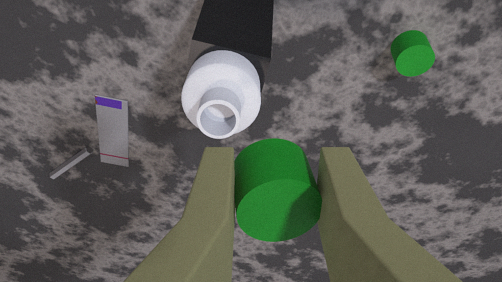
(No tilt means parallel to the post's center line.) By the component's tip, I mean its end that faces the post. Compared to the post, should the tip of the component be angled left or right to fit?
Right.
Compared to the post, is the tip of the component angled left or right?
Left.
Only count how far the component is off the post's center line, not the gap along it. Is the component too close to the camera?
Yes.
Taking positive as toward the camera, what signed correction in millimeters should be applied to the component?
-6.7 mm
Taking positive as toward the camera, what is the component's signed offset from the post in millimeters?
+6.7 mm
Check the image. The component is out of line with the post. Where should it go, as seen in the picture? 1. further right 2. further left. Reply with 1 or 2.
2
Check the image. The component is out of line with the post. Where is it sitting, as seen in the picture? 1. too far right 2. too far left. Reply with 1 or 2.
1
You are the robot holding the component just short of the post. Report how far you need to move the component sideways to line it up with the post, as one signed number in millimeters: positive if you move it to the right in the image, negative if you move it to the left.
-18.5 mm
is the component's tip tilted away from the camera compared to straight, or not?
no
